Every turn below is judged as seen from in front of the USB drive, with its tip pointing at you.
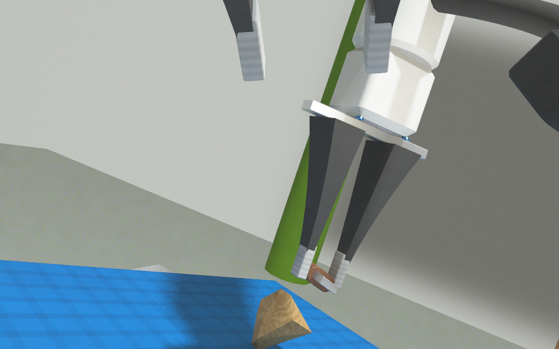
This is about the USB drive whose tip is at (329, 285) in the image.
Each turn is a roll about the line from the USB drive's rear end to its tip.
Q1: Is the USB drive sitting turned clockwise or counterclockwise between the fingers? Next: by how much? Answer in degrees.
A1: clockwise, 18 degrees
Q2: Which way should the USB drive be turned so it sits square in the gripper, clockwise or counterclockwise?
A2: counterclockwise
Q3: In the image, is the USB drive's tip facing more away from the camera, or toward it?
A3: toward
